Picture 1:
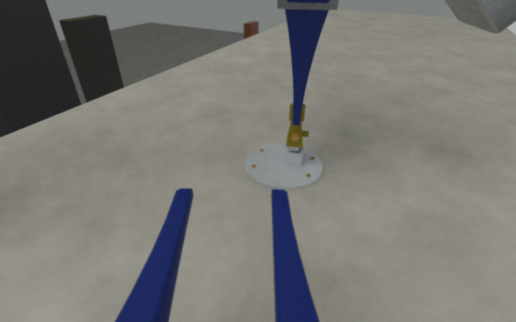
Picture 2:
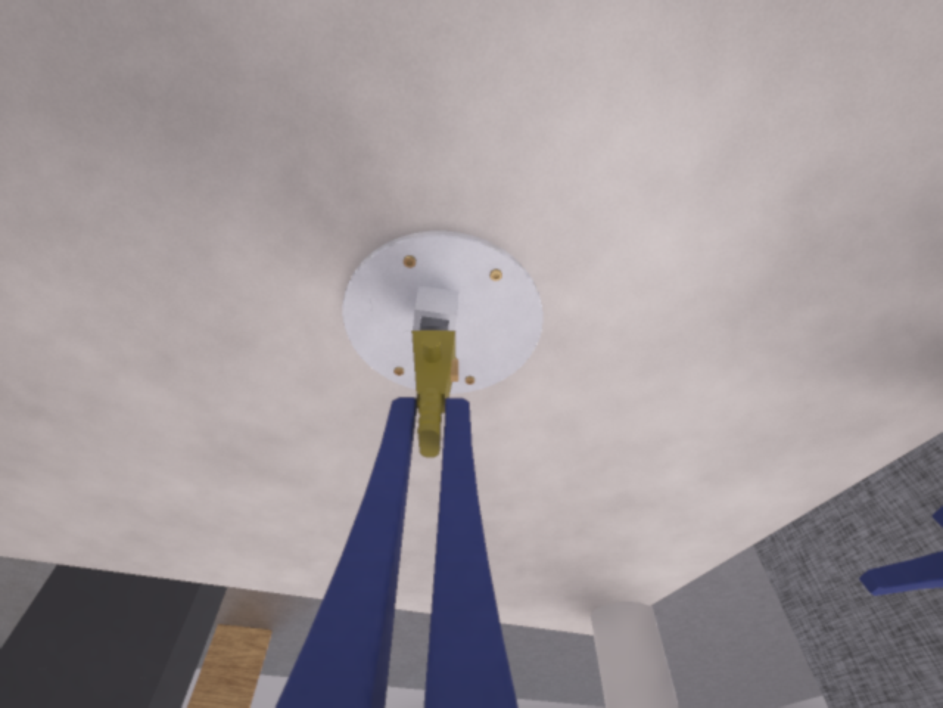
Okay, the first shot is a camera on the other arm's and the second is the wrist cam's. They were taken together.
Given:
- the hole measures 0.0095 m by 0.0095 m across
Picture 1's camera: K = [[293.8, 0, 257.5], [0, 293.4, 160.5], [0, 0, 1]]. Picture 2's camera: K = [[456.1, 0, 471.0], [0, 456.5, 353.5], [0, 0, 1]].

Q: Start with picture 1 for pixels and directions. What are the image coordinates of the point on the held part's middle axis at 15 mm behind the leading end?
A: (295, 134)
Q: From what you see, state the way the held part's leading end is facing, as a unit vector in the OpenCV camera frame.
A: [0.00, 0.81, 0.58]
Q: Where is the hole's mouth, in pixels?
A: (295, 150)
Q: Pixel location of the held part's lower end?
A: (293, 148)
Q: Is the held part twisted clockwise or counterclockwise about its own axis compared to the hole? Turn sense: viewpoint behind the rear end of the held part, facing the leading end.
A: Counterclockwise
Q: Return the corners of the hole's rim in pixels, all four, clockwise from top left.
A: (291, 146), (301, 148), (299, 153), (289, 151)
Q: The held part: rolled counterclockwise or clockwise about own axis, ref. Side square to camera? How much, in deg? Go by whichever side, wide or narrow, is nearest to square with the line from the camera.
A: Can't tell exactly from this view: probably between 18.0 deg clockwise and 29.0 deg counterclockwise. I'd look again from closer, or from another side.
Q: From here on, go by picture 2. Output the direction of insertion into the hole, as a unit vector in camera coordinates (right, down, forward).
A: [0.00, -0.67, 0.74]
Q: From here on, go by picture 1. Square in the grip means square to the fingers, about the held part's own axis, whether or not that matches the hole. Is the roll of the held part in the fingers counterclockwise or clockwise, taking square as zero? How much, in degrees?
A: 0.0 deg
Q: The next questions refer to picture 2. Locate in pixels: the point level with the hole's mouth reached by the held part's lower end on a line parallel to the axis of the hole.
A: (435, 332)
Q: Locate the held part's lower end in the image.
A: (435, 335)
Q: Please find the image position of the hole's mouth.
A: (433, 329)
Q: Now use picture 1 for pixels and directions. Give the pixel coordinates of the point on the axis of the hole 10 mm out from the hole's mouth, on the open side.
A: (296, 140)
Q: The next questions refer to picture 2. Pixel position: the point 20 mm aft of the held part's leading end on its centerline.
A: (432, 378)
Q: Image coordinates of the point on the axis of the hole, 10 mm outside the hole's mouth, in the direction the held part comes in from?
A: (431, 348)
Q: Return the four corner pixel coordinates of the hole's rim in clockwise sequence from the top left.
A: (421, 316), (449, 320), (445, 341), (418, 337)
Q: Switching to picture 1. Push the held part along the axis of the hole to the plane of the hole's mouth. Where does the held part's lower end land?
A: (293, 150)
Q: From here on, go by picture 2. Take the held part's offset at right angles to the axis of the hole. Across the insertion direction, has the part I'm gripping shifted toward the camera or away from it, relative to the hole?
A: It has shifted away from the camera.
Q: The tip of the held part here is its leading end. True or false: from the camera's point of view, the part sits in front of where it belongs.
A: False
